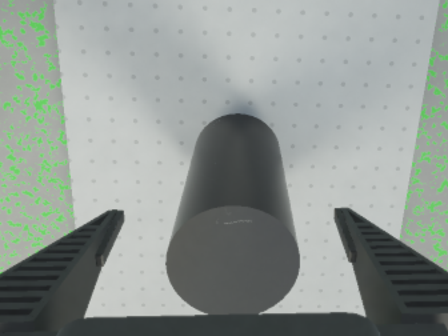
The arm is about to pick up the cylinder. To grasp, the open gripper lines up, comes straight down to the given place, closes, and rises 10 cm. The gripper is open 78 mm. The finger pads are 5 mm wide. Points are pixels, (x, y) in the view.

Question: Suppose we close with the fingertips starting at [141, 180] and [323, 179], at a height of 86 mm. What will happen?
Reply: It slips out as the fingers close.
